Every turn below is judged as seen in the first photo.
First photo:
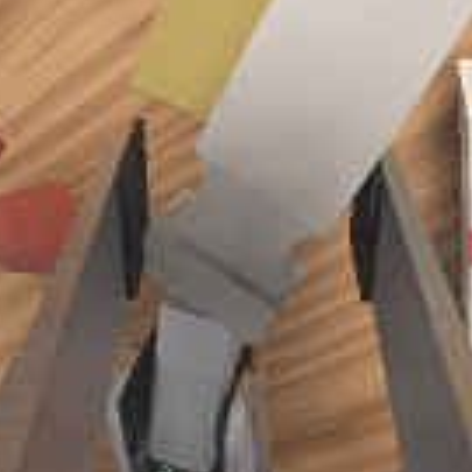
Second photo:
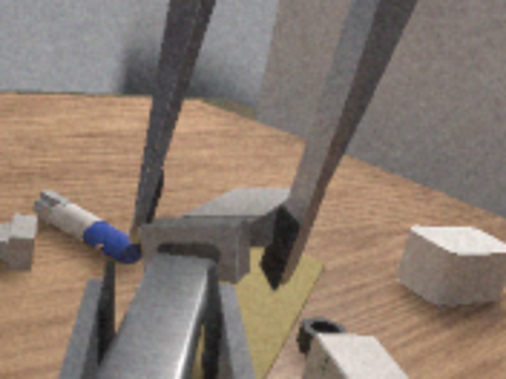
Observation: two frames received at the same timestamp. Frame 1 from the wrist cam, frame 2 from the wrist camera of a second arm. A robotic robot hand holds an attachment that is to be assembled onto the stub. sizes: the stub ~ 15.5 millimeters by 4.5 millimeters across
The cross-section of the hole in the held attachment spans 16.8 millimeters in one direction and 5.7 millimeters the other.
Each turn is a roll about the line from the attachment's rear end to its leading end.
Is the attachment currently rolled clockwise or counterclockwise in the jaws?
Clockwise
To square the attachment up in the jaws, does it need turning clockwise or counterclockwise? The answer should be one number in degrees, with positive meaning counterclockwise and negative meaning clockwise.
24
